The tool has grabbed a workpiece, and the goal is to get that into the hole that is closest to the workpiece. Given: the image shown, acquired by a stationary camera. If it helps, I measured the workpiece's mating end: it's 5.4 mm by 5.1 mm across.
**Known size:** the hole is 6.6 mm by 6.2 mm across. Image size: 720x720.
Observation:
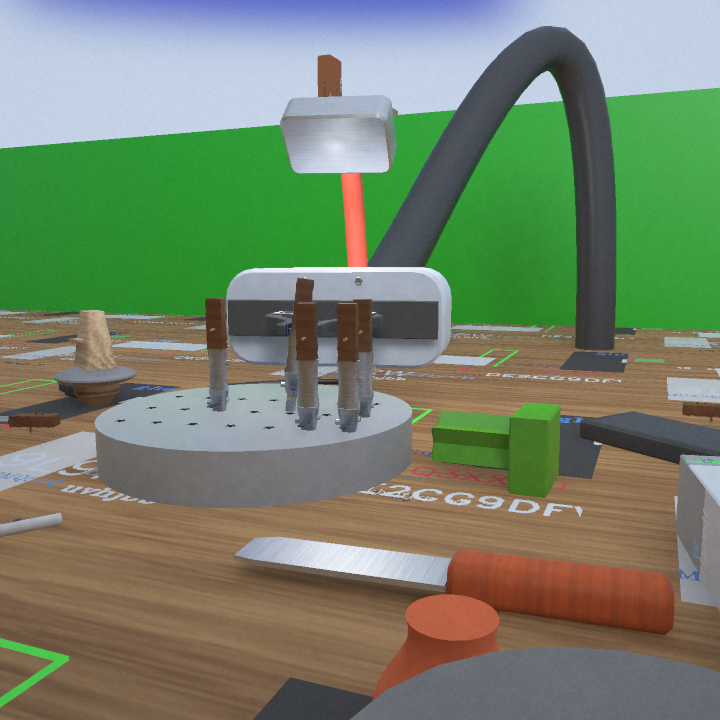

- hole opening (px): (289, 413)
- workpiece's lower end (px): (289, 411)
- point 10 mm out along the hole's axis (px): (289, 394)
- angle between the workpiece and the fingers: 88 deg
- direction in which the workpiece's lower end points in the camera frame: [-0.13, 0.98, 0.14]
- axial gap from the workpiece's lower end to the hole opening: 1.2 mm
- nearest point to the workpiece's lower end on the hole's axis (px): (289, 411)
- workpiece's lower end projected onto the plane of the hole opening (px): (289, 413)
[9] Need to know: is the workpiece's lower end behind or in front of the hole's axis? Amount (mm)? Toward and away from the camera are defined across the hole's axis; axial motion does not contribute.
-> Hard to tell from this view: probably between 5.0 mm in front and 6.0 mm behind. A closer look or another angle would help.
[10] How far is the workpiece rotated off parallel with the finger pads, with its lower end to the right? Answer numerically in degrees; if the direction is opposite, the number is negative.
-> -8
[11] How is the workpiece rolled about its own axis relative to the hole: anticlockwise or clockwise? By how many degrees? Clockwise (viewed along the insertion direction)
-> Can't tell exactly from this view: somewhere between 6 deg clockwise and 39 deg anticlockwise. A closer look or another angle would help.
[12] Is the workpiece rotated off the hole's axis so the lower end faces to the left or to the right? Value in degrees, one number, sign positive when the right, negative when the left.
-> -8
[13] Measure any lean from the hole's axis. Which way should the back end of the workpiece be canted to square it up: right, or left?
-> It should be canted left.
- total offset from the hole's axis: 0.1 mm
